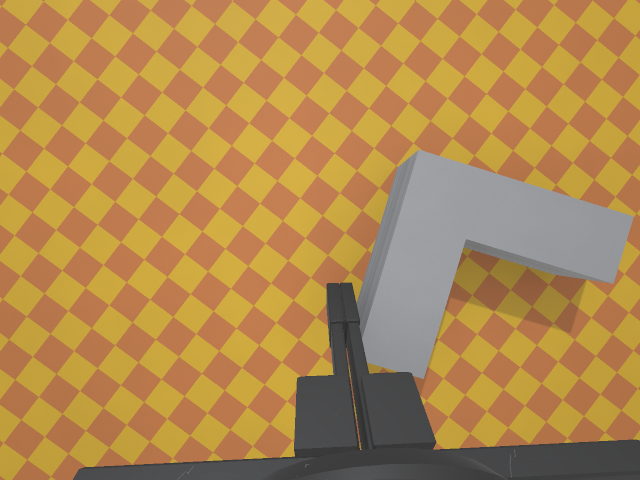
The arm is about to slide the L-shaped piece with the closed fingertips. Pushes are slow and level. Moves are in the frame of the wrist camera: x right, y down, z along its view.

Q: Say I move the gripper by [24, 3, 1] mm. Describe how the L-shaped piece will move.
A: It slides, and turns counterclockwise by about 20° (seen from above).

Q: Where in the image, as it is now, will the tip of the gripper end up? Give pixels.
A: [394, 301]

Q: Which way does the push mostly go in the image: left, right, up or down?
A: right

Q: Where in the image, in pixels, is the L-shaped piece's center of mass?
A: [457, 247]

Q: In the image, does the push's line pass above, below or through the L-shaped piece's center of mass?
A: Below it
